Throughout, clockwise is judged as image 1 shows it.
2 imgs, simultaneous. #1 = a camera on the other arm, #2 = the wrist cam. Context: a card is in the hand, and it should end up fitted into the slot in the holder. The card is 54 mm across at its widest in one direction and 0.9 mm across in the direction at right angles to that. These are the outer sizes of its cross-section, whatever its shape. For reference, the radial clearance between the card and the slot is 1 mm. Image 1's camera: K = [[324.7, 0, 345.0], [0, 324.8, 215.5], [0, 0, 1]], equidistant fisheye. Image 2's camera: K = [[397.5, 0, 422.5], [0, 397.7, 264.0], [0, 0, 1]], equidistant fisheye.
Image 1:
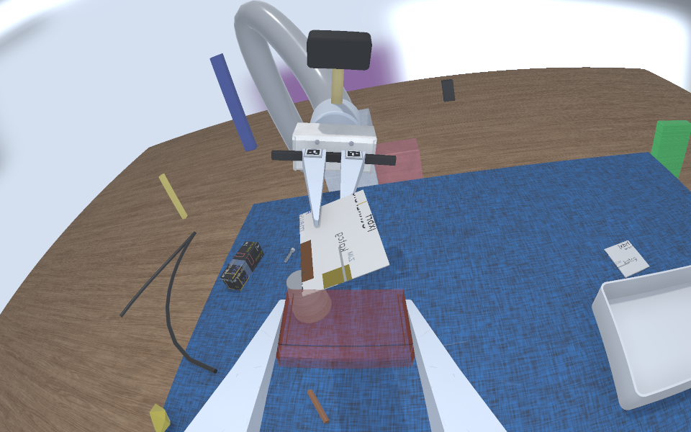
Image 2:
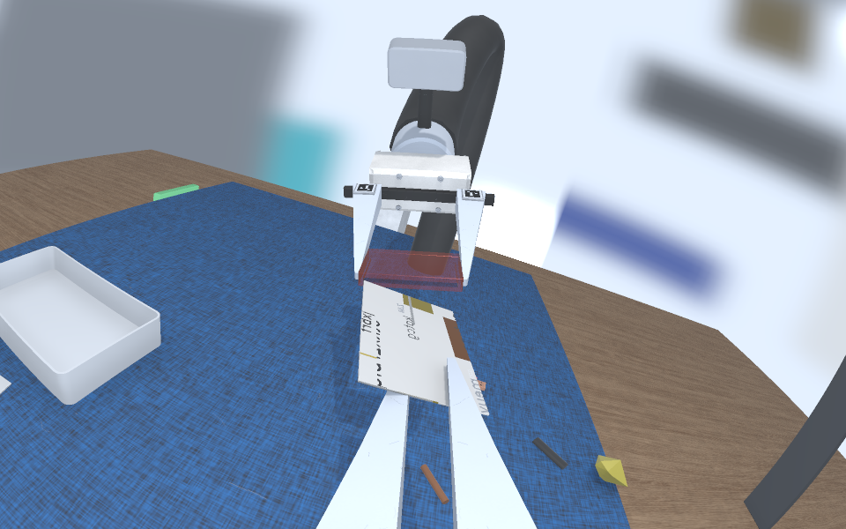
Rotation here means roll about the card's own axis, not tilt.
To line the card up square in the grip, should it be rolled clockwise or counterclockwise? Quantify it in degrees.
clockwise, 24°
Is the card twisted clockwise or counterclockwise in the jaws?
counterclockwise
